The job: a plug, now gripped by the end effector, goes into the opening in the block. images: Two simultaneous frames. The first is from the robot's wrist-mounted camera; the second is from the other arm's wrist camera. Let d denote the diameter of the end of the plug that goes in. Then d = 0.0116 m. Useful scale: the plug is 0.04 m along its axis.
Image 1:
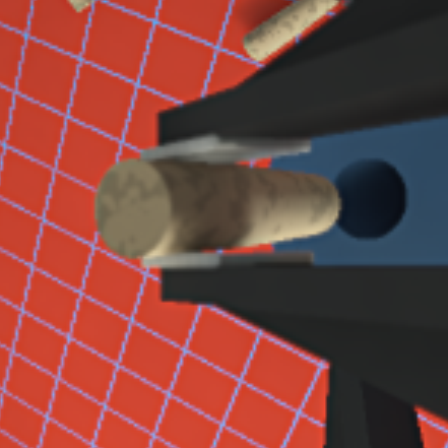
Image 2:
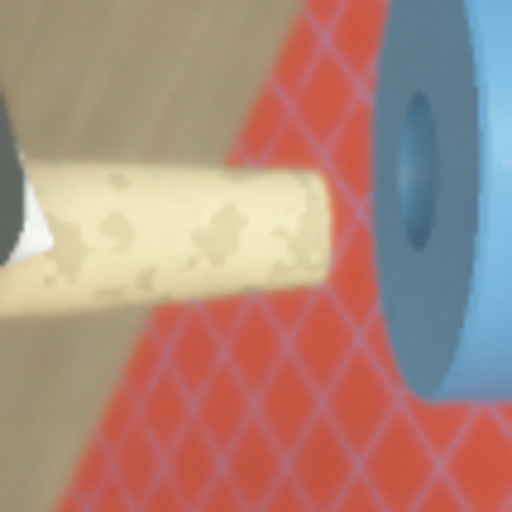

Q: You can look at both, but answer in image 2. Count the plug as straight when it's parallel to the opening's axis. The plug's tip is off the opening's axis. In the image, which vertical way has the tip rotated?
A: Up

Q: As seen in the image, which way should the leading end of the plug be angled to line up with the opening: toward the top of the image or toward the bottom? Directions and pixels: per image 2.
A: bottom

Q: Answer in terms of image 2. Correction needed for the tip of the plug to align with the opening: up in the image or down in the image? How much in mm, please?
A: up, 4.4 mm

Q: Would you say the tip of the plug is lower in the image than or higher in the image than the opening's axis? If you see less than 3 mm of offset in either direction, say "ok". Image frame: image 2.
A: lower
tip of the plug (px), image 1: x=312, y=204
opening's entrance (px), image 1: x=367, y=198
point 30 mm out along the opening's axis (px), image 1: x=252, y=192
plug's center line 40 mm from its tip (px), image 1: x=130, y=208
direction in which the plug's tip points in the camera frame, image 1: [0.77, -0.04, 0.63]
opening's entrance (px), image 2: x=418, y=172
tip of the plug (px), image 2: x=317, y=228
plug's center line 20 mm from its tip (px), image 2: x=54, y=237
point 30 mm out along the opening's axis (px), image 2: x=26, y=169
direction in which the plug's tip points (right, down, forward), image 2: [0.97, -0.04, 0.25]
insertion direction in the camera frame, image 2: [0.98, -0.01, 0.21]
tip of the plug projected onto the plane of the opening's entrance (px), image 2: x=419, y=228
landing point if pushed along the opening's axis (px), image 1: x=340, y=205

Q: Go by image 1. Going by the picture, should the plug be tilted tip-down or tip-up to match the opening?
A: tip-down

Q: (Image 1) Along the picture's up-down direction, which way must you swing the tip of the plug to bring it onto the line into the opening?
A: Downward

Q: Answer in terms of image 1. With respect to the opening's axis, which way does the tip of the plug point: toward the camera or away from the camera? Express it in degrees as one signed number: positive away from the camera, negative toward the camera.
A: -1
